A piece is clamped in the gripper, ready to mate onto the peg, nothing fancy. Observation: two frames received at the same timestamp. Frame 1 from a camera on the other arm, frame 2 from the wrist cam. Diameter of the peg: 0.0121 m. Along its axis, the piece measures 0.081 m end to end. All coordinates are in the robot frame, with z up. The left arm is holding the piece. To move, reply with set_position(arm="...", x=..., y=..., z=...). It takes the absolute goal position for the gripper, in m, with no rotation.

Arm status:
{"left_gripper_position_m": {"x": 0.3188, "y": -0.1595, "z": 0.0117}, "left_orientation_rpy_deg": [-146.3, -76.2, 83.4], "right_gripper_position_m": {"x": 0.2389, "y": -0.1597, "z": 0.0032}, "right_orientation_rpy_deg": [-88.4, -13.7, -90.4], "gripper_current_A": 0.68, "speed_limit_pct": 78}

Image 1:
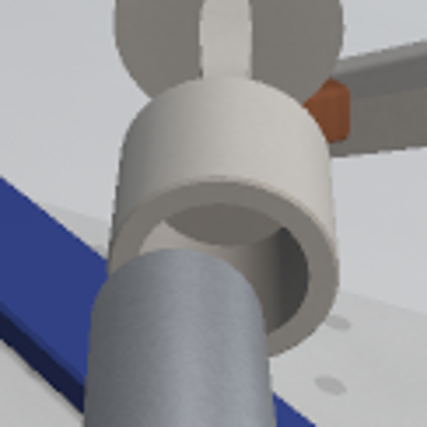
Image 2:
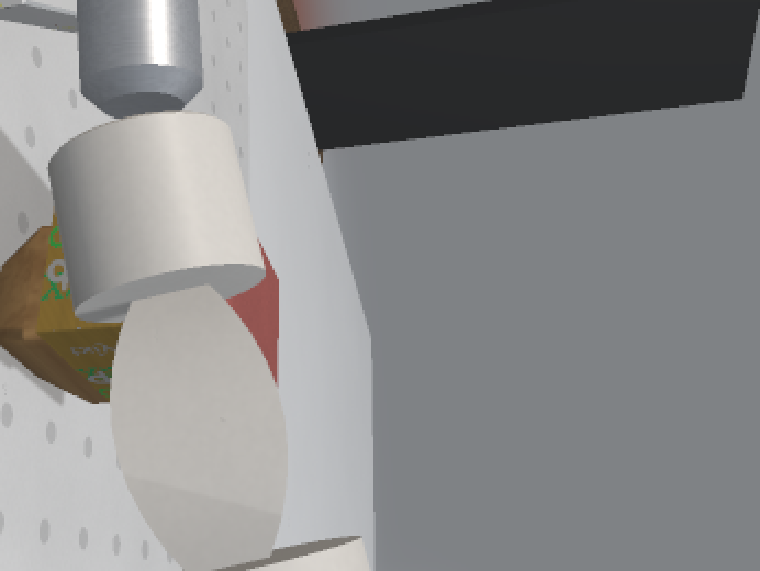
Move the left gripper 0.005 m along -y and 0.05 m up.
set_position(arm="left", x=0.3188, y=-0.1645, z=0.0617)
